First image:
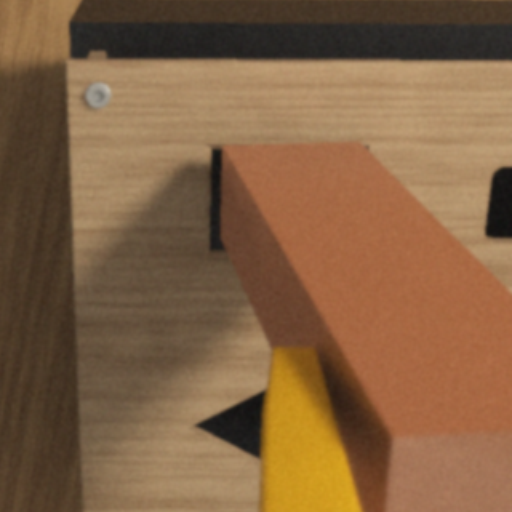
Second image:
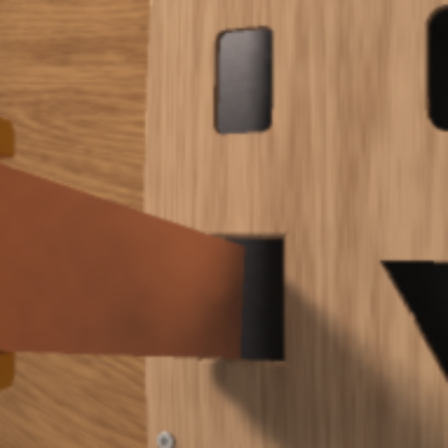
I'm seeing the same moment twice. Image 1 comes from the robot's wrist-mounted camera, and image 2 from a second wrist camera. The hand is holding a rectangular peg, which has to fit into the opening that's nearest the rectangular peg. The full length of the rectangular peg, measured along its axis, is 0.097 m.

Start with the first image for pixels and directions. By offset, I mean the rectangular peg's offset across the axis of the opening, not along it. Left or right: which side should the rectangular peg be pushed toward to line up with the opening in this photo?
left
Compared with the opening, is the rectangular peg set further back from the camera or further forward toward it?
Further forward
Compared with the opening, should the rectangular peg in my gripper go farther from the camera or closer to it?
It should go farther from the camera.
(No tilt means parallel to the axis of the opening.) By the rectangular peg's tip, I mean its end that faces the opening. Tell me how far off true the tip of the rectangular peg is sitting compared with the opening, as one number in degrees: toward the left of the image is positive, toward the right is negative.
6°
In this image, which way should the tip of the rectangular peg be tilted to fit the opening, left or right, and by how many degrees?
Right, 6 degrees
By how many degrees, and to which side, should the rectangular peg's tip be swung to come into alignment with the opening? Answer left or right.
6 degrees, right
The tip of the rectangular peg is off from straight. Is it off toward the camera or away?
toward
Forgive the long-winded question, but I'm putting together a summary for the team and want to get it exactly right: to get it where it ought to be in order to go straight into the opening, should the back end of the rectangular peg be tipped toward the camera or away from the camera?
Toward
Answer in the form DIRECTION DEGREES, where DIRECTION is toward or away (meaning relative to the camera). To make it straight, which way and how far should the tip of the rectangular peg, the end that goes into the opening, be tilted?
away 3
